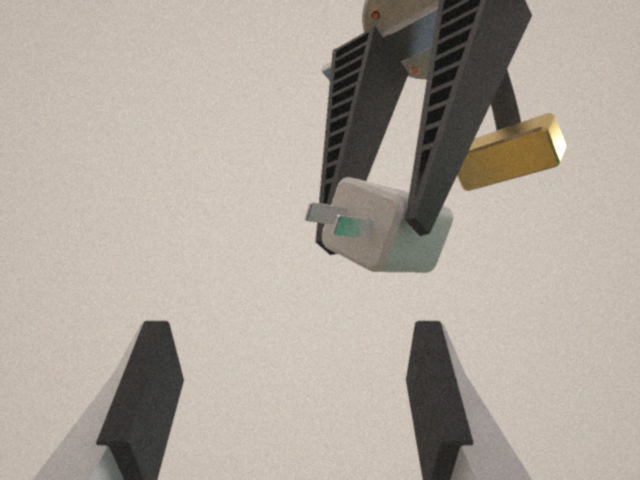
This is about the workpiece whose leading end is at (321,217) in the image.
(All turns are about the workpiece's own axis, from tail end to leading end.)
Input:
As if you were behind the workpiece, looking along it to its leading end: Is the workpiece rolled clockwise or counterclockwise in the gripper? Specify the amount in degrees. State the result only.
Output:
31° counterclockwise
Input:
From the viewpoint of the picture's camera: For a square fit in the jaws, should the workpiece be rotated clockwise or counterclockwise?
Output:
Counterclockwise
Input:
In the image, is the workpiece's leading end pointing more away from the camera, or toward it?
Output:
Toward
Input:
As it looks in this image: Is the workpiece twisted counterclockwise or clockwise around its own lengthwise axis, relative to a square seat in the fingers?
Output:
Clockwise
